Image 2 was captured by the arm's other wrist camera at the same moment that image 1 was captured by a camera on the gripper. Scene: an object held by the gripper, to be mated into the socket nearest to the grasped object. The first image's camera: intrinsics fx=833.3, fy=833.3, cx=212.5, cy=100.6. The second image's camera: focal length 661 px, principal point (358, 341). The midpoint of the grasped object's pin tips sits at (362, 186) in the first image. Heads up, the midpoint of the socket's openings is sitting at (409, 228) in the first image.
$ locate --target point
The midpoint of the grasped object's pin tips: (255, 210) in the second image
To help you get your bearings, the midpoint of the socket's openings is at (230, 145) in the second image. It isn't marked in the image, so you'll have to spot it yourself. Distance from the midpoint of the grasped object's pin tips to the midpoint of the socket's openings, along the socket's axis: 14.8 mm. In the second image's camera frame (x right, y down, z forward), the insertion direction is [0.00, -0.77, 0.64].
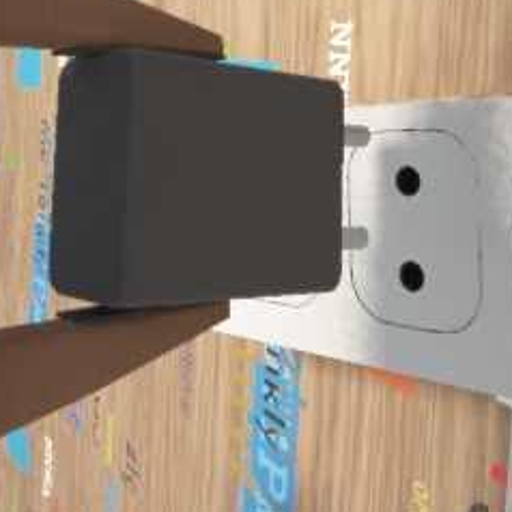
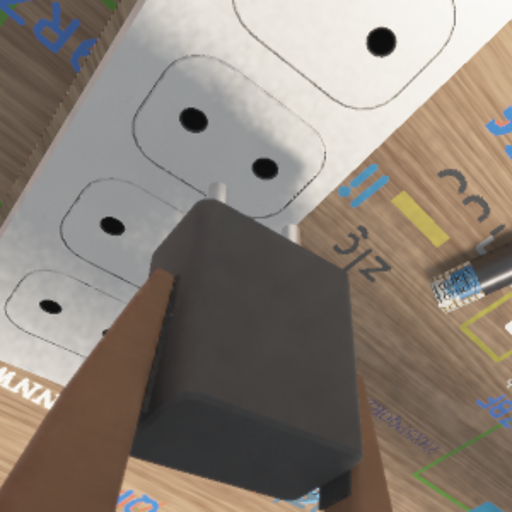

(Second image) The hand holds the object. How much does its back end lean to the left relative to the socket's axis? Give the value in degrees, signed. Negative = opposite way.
-4
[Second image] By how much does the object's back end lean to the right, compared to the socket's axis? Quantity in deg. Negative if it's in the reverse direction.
4
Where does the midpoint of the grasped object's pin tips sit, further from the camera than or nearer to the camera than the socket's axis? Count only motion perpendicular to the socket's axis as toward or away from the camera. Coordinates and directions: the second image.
Further
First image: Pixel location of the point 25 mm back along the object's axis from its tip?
(266, 182)
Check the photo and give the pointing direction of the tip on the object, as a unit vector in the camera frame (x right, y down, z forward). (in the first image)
[0.77, 0.09, 0.63]
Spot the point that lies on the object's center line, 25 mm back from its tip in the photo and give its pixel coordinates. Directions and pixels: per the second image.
(252, 295)
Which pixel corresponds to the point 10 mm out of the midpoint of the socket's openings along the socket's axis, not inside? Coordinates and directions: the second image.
(224, 172)
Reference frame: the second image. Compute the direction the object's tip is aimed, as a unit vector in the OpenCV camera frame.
[-0.07, -0.79, 0.61]
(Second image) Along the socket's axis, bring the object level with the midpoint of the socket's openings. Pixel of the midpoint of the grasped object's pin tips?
(262, 169)
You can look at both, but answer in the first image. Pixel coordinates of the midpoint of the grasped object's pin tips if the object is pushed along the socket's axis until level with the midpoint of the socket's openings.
(410, 183)
